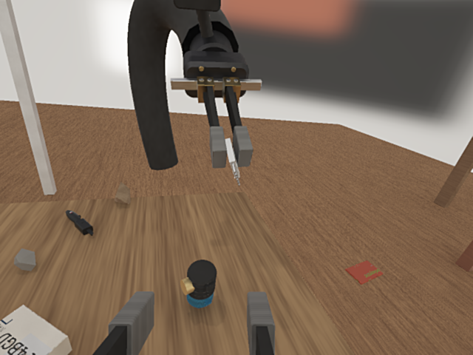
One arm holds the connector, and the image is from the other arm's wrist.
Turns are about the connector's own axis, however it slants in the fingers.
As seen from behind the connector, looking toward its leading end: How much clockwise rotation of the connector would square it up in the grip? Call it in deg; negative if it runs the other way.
-17
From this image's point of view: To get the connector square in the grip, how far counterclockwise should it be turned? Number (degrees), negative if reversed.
-17
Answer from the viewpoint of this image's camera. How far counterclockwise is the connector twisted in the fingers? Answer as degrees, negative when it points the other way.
+17
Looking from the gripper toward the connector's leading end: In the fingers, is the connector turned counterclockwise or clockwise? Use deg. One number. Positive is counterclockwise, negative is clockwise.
-17
